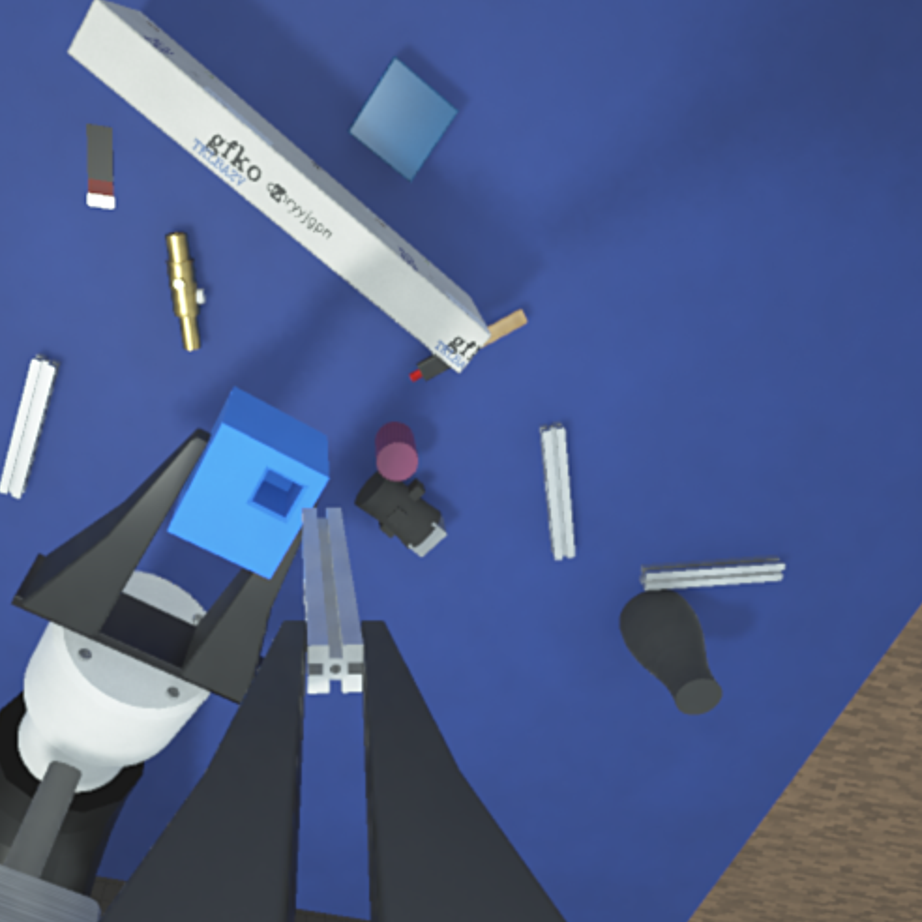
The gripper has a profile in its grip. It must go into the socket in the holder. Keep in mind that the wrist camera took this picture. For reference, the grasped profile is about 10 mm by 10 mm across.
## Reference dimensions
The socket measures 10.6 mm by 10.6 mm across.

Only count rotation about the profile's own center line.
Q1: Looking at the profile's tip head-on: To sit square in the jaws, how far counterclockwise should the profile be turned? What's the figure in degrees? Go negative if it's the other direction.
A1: 0
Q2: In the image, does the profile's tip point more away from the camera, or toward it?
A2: Away
